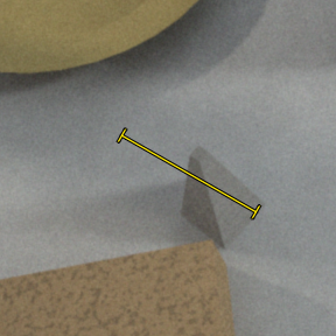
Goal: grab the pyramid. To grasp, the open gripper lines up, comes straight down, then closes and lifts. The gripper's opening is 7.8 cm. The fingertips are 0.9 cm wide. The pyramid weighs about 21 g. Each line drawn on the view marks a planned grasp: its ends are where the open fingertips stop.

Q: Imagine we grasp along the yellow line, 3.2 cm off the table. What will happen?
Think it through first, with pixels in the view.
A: Open fingertips: (121, 135) and (255, 211)
Way in: clear.
The fingers overlap it by 2.6 cm from their tips.
Width at the pads: 1.7 cm
Once gripped, the pads press on it about 15° from head-on.
Weight: about 21 g
Center of mass: (217, 195), 0.2 cm horizontally from the middle of where it's gripped
The pads can hold that.
Answer: It's held firmly, and lifts cleanly.
